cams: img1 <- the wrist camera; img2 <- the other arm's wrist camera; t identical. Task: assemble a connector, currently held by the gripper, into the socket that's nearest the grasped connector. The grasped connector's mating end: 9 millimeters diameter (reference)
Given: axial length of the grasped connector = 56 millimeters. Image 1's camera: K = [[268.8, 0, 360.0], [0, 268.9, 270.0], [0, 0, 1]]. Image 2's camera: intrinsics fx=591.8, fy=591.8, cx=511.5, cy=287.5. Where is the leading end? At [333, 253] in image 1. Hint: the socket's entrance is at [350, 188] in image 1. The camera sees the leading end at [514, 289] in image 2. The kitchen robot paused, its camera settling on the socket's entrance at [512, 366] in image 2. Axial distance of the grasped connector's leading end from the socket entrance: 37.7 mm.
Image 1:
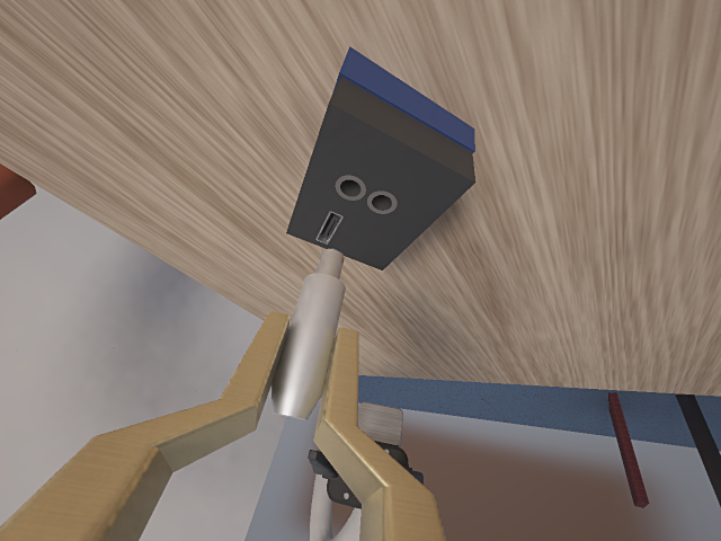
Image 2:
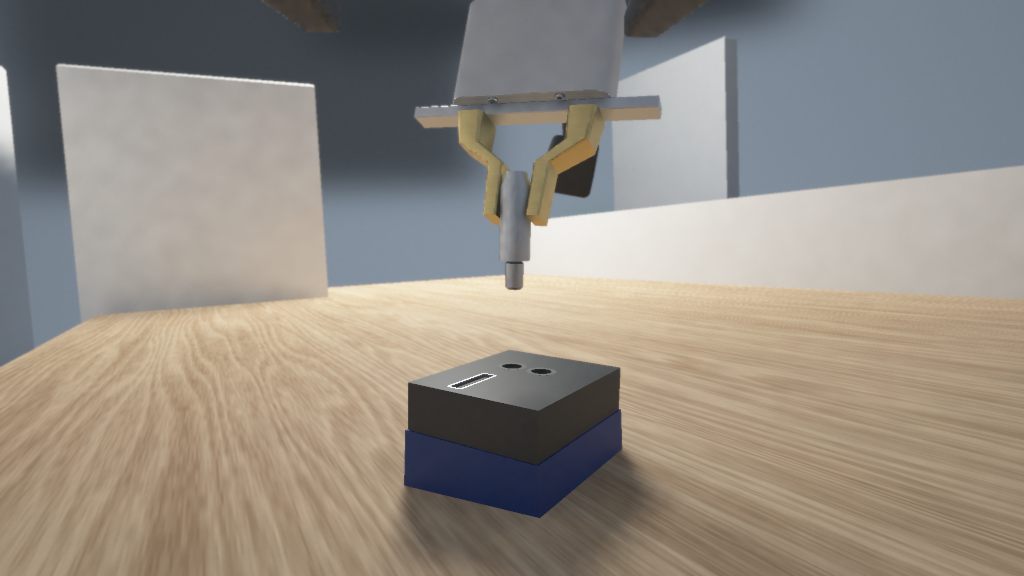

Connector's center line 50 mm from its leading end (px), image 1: [295, 393]
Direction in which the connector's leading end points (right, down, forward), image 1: [0.16, -0.83, 0.54]
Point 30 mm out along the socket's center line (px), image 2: [513, 305]
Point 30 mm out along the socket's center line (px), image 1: [337, 238]
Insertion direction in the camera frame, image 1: [0.16, -0.83, 0.54]
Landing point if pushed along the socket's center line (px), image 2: [512, 366]
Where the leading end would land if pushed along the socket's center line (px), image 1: [350, 188]
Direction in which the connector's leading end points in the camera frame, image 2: [-0.02, 0.99, 0.12]
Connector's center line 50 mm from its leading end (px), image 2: [516, 184]
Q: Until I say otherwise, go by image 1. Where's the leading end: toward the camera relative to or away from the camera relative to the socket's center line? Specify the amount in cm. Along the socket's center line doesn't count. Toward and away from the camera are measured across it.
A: 0.0 cm
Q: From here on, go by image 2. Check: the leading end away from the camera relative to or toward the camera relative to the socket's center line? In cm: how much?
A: 0.0 cm
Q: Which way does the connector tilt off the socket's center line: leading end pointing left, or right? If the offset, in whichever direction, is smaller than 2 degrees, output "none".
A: none
